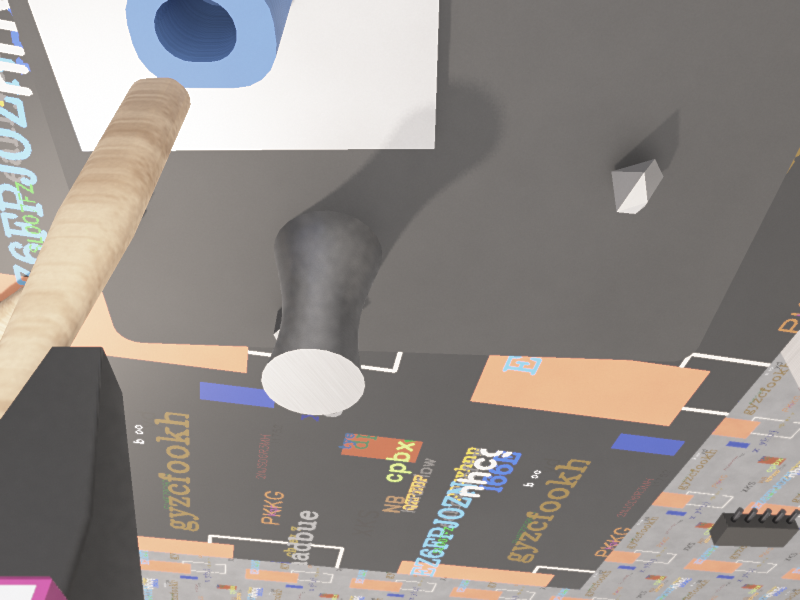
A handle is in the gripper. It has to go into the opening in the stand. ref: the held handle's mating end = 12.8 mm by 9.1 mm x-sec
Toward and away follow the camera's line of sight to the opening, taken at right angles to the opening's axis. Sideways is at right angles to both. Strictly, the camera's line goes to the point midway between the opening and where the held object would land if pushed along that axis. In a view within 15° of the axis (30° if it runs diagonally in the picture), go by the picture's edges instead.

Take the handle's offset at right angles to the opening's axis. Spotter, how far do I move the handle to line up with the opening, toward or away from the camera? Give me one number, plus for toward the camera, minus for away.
+4.6 mm
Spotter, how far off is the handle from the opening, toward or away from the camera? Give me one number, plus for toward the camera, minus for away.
-4.6 mm
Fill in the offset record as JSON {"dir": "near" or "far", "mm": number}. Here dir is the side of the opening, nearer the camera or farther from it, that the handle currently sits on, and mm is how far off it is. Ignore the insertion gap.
{"dir": "far", "mm": 4.6}
